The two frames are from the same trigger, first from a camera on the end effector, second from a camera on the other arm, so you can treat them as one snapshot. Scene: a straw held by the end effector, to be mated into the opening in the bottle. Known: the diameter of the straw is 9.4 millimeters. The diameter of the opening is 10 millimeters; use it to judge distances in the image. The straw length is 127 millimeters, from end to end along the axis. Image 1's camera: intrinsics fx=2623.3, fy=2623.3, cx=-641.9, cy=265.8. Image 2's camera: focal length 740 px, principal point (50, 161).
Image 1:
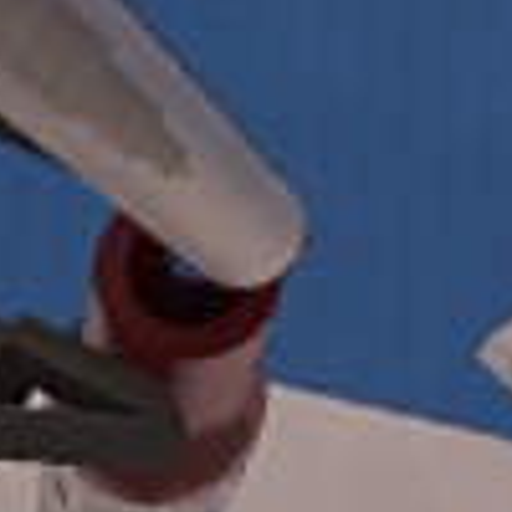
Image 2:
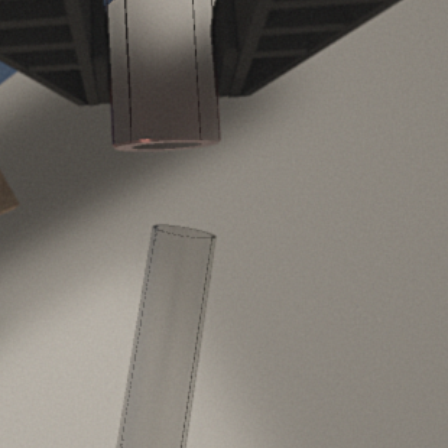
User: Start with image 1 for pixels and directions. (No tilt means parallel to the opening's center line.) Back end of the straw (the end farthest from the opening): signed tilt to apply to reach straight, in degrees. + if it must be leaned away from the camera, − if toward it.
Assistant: 10°
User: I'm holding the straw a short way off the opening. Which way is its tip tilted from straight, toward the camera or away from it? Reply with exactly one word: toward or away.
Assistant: away
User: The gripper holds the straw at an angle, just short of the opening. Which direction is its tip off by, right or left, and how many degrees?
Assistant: Right, 12 degrees
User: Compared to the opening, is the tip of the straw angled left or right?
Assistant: Right.
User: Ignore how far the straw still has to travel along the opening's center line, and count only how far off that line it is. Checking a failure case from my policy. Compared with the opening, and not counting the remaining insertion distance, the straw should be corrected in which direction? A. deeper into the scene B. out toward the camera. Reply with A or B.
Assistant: B
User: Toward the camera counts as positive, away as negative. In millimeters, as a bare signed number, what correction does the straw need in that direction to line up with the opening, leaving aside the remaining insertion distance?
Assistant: 1.2
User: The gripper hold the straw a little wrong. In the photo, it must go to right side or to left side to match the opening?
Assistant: Left side
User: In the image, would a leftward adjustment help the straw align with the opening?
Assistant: Yes
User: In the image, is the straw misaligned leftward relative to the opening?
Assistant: No
